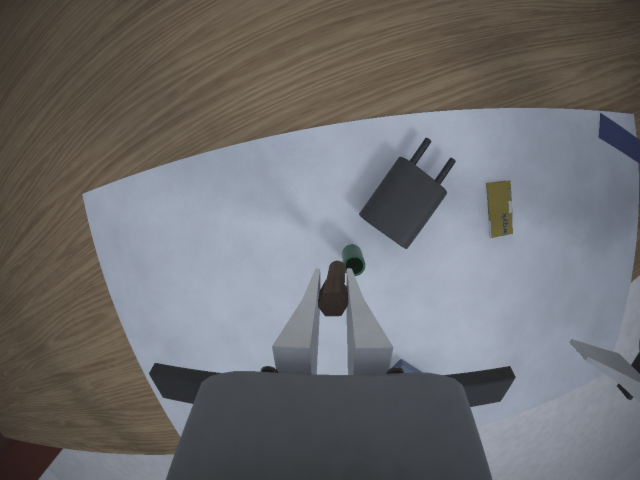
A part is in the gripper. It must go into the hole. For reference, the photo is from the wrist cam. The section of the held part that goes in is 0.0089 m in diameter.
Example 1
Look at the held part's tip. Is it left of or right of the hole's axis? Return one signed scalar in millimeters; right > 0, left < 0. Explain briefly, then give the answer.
Tip at [337, 268], hole at [354, 265]
Gap along the axis ≈ 5.2 mm
Pushed straight in, it lands at [337, 264]
Its miss has a component of 16.9 px left
Scale that way ≈ 1.81 px/mm
Offset = 16.9 / 1.81 = 9.3 mm
Final answer: -9.3
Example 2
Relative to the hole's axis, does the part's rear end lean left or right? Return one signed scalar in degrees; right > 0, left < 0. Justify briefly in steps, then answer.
Tip at [337, 268]
30 mm back along its center line: [334, 290]
If it were straight, that would be at [337, 290]
The difference has a component of 3.7 px left
At about 2.26 px/mm, that's 3.7 / 2.26 = 1.6 mm
Its rear end leans asin(1.6 / 30) = 3° that way, so its tip points right
Final answer: -3
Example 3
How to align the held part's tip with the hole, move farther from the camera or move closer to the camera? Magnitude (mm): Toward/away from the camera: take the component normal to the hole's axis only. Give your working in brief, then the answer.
Tip at [337, 268], hole at [354, 265]
Gap along the axis ≈ 5.2 mm
Pushed straight in, it lands at [337, 264]
Its miss has a component of 2.8 px closer to the camera
Scale that way ≈ 1.71 px/mm
Offset = 2.8 / 1.71 = 1.6 mm
Final answer: 1.6 mm farther
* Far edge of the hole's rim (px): [355, 274]
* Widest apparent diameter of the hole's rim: 18 px
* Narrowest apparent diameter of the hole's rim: 17 px
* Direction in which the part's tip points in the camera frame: [0.10, -0.24, 0.96]
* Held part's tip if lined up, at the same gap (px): [354, 268]
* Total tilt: 3°
